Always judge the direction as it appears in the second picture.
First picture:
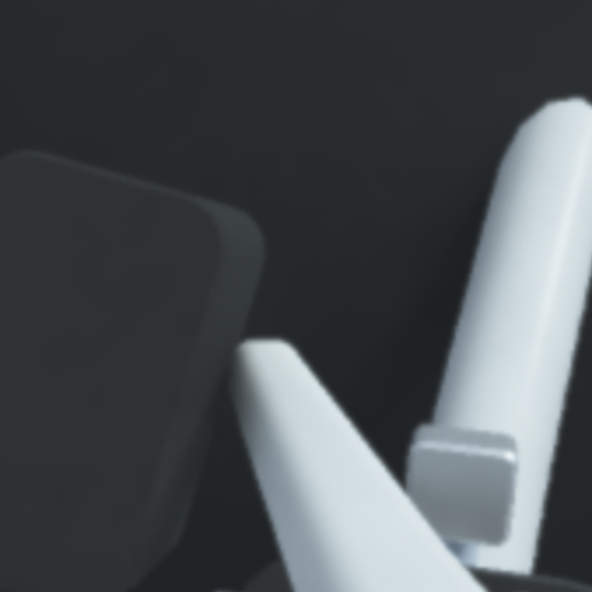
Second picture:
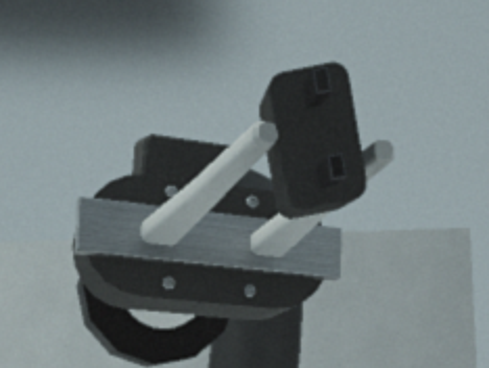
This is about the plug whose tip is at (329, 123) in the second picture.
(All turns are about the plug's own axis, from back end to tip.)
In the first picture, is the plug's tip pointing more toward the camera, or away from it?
Away
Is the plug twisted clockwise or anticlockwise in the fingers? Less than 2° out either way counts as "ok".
Anticlockwise
